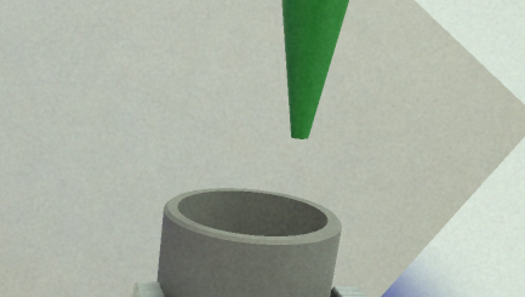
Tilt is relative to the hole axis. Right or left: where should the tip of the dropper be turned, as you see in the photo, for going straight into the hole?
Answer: left
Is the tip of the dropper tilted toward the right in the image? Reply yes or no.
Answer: yes
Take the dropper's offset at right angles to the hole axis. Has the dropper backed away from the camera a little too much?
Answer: No
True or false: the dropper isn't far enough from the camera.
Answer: True
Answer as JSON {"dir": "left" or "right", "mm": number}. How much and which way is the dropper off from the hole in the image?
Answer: {"dir": "right", "mm": 4.0}
